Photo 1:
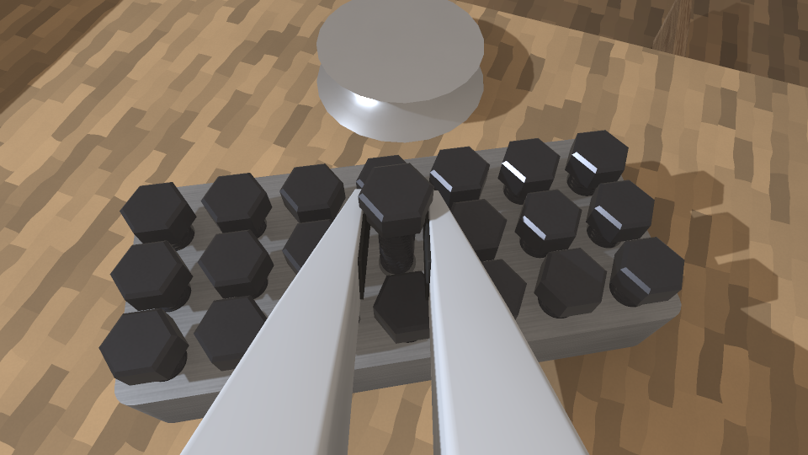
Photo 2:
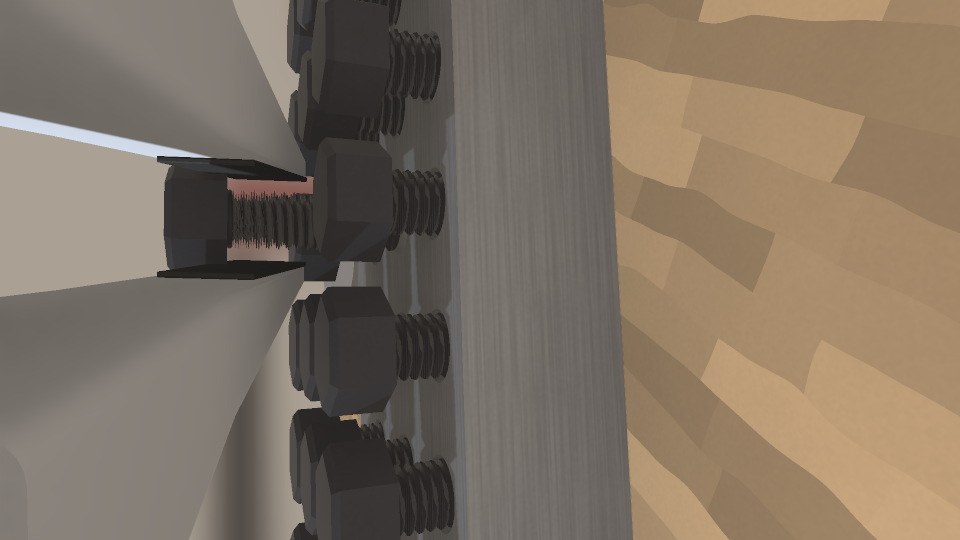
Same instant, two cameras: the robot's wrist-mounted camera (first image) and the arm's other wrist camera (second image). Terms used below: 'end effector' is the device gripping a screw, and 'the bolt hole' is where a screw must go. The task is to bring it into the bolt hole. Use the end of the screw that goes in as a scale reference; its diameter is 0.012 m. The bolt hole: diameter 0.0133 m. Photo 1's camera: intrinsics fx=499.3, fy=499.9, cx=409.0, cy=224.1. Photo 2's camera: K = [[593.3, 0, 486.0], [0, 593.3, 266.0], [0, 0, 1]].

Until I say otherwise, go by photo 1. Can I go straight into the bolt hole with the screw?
Yes. It's lined up and straight, so guide it straight in.
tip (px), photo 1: (397, 260)
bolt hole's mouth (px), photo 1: (397, 261)
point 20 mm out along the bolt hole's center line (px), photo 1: (397, 233)
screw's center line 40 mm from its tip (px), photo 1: (396, 196)
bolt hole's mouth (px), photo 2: (399, 224)
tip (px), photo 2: (394, 224)
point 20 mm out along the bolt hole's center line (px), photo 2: (304, 221)
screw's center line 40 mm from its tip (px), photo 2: (190, 217)
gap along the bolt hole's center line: 1 mm
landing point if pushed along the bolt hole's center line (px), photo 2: (399, 224)
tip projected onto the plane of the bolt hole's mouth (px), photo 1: (397, 261)
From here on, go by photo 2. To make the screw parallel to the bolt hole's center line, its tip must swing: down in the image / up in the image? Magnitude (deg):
0°
